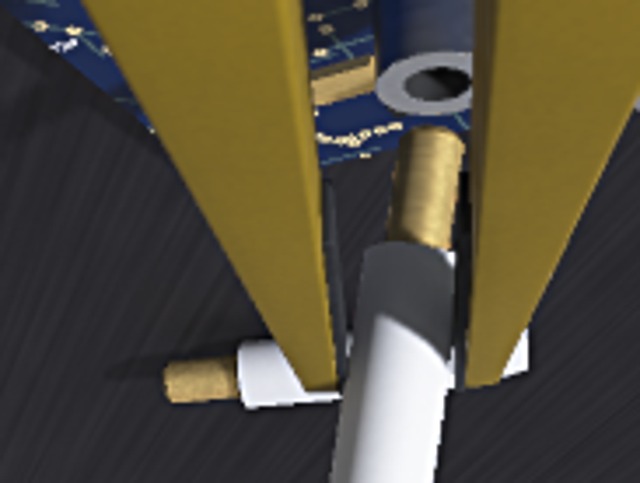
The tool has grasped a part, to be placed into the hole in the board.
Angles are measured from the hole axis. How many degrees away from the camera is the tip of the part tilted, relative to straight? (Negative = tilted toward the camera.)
-5°

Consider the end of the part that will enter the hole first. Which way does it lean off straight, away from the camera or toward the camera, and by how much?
Toward the camera, 5°

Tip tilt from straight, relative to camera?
5° toward the camera.

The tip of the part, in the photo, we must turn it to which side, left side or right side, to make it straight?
left

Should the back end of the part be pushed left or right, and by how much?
Right, 10°

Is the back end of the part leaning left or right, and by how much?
Left, 10°
